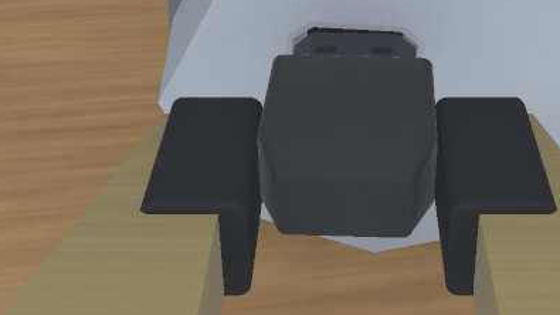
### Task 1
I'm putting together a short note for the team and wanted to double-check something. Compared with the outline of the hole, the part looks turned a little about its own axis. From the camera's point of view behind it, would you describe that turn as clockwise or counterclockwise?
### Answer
Counterclockwise
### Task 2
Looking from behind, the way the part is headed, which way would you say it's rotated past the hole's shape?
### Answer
Counterclockwise.
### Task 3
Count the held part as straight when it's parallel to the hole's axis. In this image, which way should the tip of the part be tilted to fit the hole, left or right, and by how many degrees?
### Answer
Left, 2 degrees
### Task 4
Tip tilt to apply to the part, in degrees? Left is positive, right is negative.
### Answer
+2°
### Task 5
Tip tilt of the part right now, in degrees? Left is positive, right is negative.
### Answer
-2°
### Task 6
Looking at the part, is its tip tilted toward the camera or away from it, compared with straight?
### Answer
away
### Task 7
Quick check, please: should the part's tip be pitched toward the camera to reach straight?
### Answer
Yes
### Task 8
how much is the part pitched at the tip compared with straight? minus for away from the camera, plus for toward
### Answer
-14°
